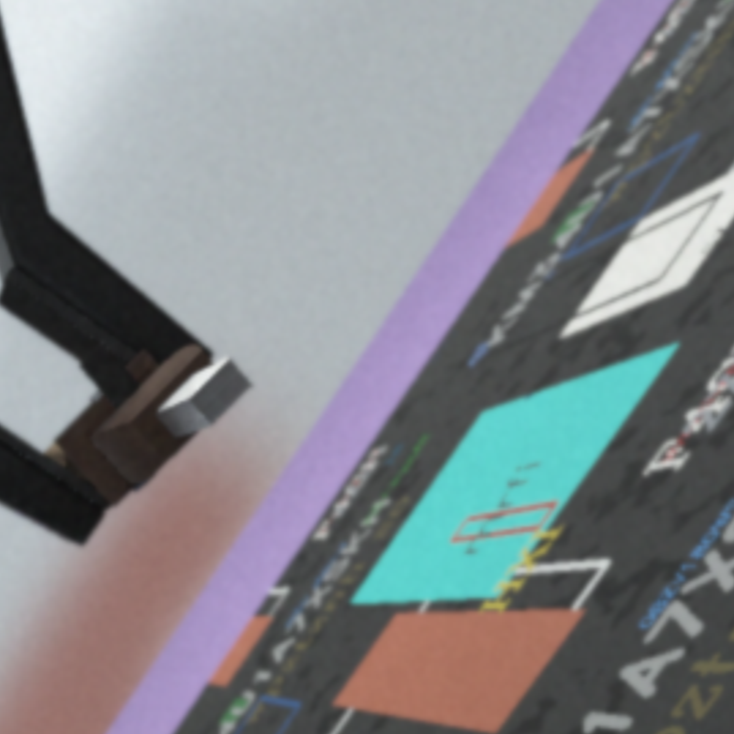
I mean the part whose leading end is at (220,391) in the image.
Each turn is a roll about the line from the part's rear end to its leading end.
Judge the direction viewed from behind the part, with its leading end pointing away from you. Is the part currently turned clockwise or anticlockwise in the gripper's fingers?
Anticlockwise
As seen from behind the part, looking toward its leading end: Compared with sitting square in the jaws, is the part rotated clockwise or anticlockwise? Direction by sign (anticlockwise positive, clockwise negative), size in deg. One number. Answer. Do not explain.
13
